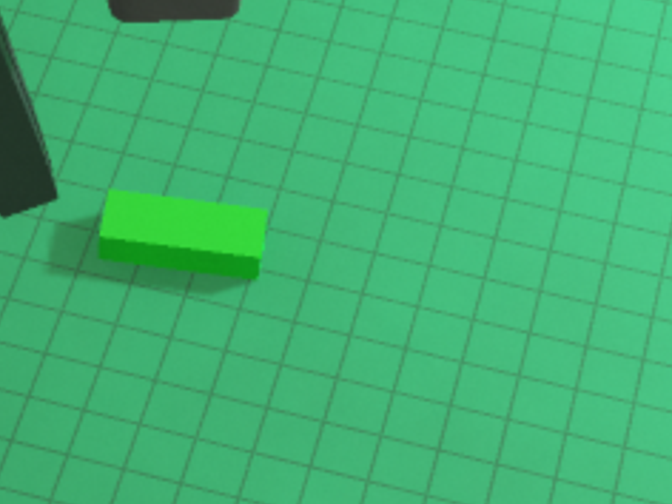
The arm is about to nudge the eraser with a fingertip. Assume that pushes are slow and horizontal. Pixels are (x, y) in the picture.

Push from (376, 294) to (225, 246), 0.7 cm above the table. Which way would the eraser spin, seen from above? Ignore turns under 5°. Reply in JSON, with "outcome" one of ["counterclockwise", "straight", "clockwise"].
{"outcome": "straight"}

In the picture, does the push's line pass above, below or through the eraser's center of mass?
Through it

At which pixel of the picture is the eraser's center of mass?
(182, 234)
